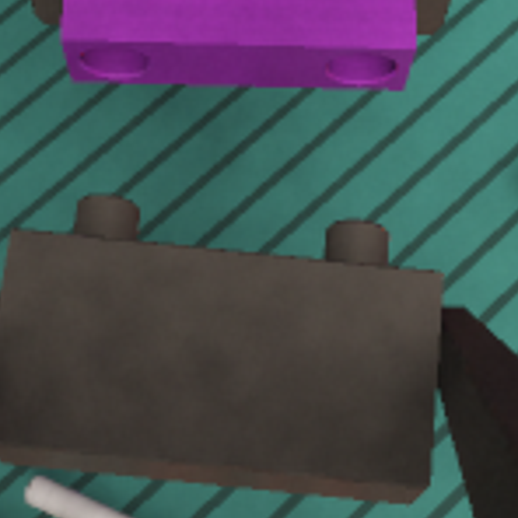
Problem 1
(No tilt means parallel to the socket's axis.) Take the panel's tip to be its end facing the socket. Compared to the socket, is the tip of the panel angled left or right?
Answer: Right.

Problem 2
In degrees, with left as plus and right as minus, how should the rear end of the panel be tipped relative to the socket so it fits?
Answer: -5°

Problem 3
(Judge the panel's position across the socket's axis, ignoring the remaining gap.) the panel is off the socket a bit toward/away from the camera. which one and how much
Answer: away, 3.4 mm

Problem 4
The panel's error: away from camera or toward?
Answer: Away from the camera.
